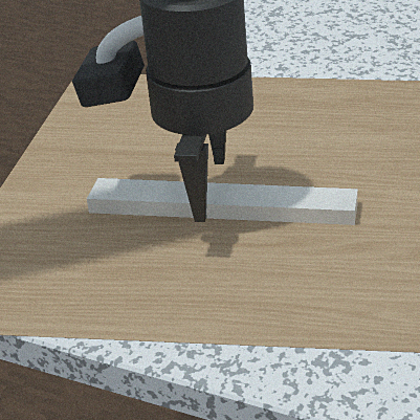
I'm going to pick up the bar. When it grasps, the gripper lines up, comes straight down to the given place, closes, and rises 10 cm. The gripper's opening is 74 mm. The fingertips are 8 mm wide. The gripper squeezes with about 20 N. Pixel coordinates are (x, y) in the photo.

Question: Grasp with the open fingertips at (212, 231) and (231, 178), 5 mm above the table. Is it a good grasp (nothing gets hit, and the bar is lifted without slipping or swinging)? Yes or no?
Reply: Yes
